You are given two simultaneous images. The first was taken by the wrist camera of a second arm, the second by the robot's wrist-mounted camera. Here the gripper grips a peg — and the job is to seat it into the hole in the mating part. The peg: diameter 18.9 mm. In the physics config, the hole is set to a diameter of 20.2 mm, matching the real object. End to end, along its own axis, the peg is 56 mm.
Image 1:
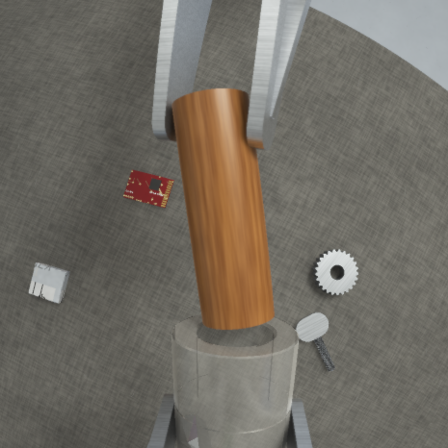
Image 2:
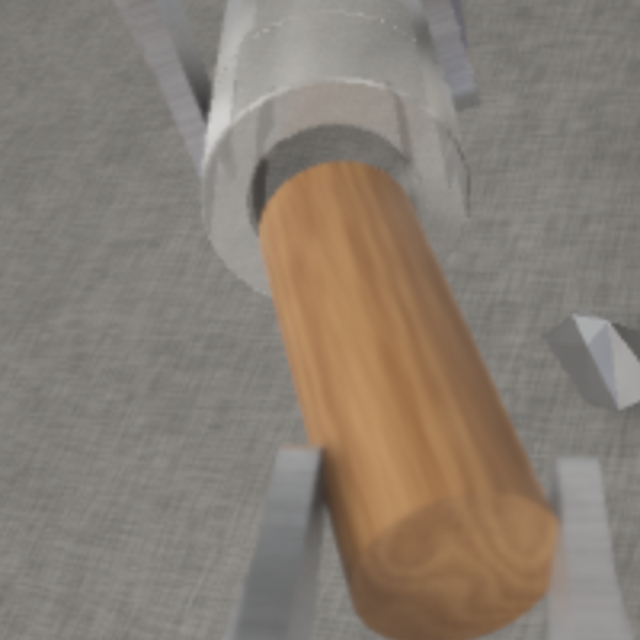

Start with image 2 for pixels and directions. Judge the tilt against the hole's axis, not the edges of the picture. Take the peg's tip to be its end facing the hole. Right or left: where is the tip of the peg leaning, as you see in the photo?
left
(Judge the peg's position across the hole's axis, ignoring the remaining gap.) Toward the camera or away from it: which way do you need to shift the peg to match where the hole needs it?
Toward
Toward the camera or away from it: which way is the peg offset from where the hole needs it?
Away
